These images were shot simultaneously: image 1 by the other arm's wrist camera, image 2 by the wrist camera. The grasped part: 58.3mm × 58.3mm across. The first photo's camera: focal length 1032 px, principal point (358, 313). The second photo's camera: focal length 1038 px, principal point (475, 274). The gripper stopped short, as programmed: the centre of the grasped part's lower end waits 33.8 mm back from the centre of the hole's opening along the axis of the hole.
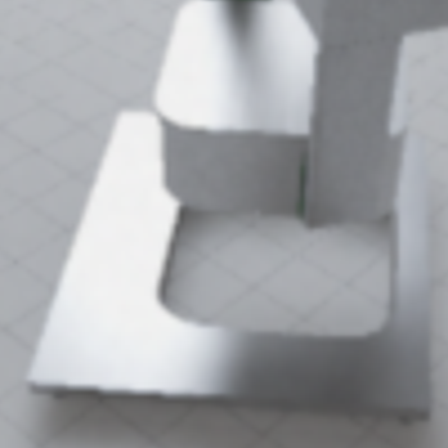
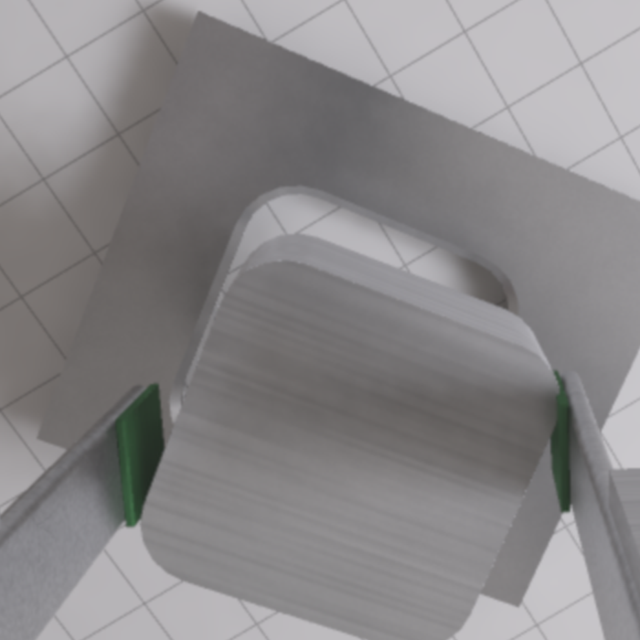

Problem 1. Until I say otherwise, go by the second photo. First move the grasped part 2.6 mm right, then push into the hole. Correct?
No. That move goes the wrong way. Move the grasped part 2.6 mm left. Then slide it straight in.

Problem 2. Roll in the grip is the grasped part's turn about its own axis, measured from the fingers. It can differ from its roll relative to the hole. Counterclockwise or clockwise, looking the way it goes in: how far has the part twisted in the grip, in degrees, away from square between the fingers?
clockwise, 24.3 degrees

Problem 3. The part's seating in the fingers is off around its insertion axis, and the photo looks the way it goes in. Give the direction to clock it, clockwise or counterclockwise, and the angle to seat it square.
counterclockwise, 24.3°
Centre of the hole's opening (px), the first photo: (282, 249)
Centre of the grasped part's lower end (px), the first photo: (285, 144)
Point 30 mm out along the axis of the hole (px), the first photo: (284, 162)
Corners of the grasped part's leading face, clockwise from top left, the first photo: (188, 73), (396, 91), (397, 225), (154, 205)
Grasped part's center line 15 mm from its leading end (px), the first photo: (287, 94)
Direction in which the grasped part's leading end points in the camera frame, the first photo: [-0.09, 0.70, 0.70]
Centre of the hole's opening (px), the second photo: (345, 359)
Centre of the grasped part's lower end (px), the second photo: (355, 414)
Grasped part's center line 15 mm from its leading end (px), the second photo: (353, 444)
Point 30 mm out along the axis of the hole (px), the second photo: (341, 403)
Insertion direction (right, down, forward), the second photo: [-0.10, -0.20, 0.97]
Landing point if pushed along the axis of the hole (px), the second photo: (357, 363)
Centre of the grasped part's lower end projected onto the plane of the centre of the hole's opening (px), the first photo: (283, 242)
